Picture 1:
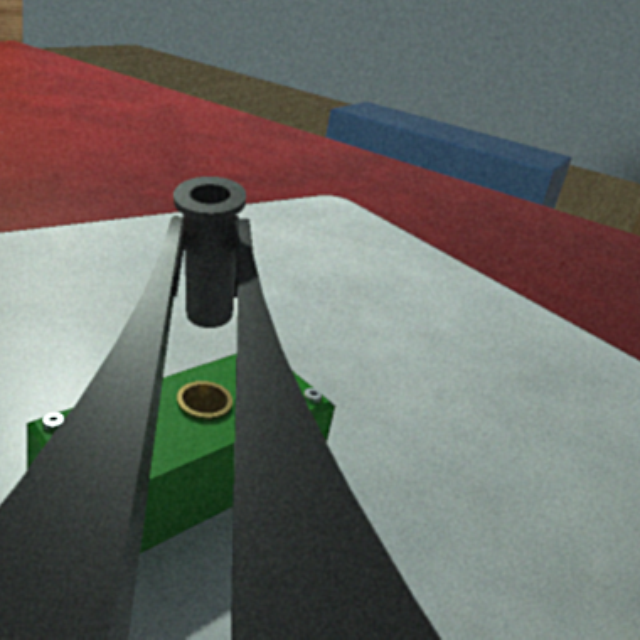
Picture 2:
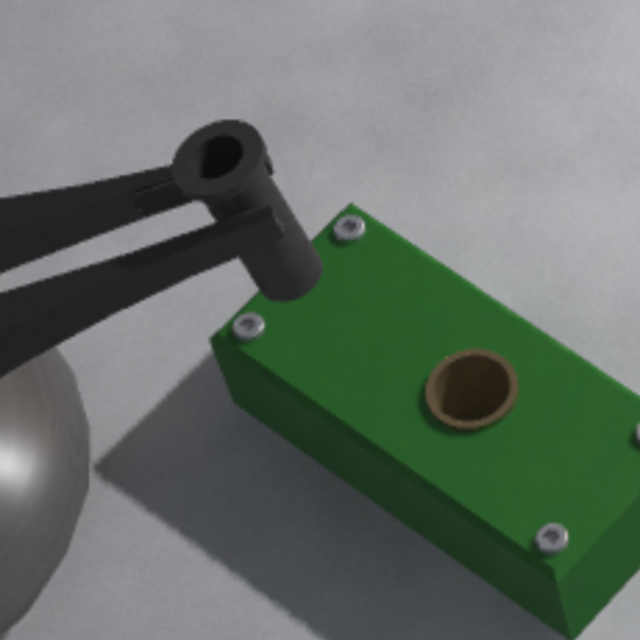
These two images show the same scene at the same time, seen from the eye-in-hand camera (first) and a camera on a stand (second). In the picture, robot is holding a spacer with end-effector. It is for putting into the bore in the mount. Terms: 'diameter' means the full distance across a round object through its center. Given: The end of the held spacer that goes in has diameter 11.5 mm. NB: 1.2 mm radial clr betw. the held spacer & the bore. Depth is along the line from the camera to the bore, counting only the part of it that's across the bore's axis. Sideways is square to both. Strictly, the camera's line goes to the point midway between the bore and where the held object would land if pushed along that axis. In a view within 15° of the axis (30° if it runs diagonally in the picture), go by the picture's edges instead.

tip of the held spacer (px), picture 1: (209, 312)
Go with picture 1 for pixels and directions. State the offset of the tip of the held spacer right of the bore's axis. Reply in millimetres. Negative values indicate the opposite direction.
-1.8
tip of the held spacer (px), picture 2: (290, 274)
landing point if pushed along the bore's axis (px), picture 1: (191, 454)
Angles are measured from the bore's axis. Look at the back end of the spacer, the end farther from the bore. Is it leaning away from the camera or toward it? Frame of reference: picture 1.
Toward it
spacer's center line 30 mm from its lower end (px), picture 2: (223, 167)
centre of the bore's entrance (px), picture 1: (205, 398)
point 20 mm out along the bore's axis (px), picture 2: (455, 329)
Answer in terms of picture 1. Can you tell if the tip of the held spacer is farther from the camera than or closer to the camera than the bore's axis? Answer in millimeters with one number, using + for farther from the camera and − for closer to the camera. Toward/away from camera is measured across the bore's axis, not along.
-24.3
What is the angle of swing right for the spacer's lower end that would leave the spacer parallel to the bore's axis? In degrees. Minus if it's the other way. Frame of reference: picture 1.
-5.6
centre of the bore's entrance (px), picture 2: (471, 388)
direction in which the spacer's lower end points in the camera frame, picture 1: [-0.04, 0.84, 0.54]
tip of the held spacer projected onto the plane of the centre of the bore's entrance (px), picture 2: (336, 408)
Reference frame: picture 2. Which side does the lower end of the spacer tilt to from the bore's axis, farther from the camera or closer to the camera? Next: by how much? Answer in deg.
closer, 6.7°
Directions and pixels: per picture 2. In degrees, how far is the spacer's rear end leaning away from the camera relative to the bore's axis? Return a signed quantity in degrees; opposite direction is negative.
6.7
